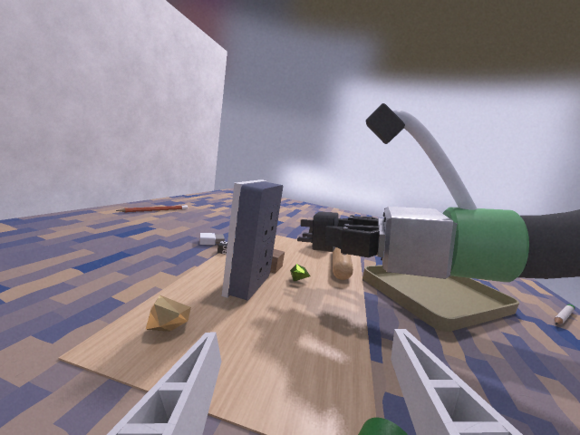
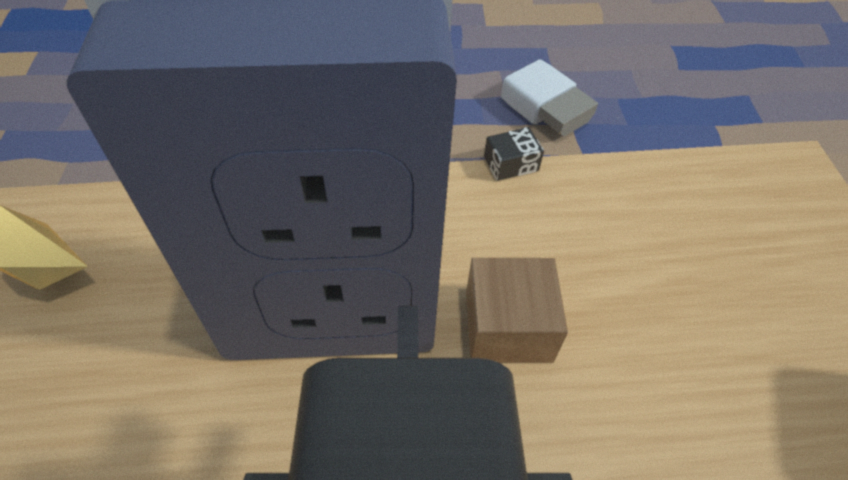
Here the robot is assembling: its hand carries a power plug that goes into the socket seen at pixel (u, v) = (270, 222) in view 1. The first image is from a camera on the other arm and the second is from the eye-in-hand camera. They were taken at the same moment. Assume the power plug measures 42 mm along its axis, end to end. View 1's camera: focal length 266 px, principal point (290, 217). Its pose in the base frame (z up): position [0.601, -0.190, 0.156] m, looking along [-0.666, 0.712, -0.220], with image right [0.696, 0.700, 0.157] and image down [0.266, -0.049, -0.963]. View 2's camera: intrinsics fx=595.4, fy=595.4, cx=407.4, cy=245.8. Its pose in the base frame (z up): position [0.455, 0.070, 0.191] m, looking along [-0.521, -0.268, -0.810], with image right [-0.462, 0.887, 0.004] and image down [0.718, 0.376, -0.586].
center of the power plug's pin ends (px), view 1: (300, 228)
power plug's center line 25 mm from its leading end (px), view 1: (321, 230)
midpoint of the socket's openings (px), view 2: (317, 210)
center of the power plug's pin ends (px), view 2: (407, 337)
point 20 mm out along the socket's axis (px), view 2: (314, 281)
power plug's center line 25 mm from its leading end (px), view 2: (407, 448)
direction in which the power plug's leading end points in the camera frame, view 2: [0.00, -0.72, 0.70]
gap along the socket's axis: 3.21 cm
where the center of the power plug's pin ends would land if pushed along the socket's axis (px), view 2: (401, 220)
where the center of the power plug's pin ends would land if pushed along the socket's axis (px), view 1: (275, 223)
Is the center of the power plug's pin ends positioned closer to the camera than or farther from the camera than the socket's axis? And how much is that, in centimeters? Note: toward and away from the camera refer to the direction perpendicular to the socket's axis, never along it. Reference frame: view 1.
farther, 2.06 cm
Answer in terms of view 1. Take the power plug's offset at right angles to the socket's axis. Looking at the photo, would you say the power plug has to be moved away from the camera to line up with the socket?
No
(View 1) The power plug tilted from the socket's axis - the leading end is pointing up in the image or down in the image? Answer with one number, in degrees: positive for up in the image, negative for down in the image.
-7
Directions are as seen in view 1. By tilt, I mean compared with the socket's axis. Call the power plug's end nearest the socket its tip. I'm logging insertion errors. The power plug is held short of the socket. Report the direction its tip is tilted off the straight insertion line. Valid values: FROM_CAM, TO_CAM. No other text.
FROM_CAM
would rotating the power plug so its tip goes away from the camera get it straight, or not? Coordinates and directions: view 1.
no
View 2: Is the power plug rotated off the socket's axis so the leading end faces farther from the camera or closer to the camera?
farther
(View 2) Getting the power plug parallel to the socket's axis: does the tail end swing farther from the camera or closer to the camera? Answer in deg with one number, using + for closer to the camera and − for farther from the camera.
-8
